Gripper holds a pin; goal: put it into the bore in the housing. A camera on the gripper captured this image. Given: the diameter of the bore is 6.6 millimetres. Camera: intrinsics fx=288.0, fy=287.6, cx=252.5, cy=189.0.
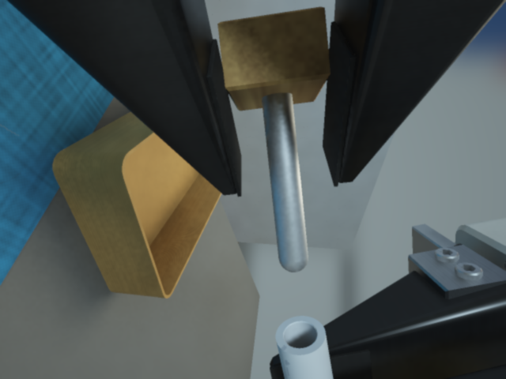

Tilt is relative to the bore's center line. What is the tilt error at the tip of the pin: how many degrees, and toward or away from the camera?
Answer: 13° toward the camera

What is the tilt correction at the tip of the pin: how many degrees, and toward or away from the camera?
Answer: 13° away from the camera

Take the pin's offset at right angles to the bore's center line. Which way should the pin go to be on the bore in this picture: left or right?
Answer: left

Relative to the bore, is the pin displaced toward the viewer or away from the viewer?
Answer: Away from the viewer

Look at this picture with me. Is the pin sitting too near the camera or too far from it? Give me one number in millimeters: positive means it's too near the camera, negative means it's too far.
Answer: -1.9 mm

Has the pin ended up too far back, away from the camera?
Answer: Yes

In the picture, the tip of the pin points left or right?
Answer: left

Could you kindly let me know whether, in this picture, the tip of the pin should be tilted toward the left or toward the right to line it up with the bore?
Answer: The tip should be tilted toward the right.

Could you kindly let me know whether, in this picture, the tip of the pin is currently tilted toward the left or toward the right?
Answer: The tip is tilted toward the left.
